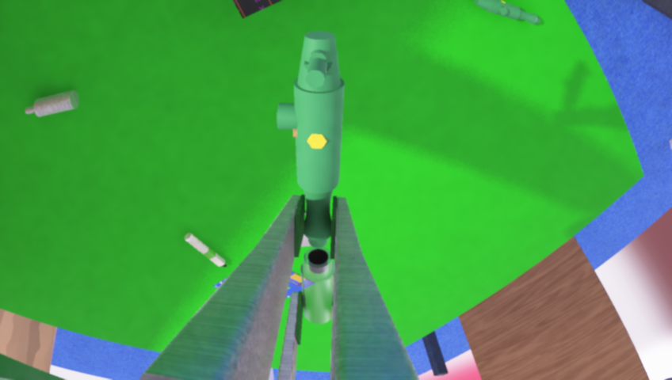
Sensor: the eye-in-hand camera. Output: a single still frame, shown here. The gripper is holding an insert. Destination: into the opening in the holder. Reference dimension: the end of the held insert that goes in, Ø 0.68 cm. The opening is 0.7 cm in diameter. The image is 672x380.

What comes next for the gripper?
It's lined up and straight, so push it straight in.
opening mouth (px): [318, 256]
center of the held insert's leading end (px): [318, 240]
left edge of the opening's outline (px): [308, 256]
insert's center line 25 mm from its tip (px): [318, 186]
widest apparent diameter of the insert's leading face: 20 px
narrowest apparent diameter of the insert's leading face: 15 px
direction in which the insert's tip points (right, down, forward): [-0.03, 0.75, 0.66]
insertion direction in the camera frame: [-0.03, 0.76, 0.65]
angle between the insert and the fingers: 66°
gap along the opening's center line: 8.8 mm
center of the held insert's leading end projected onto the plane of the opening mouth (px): [318, 256]
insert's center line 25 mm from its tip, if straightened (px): [317, 186]
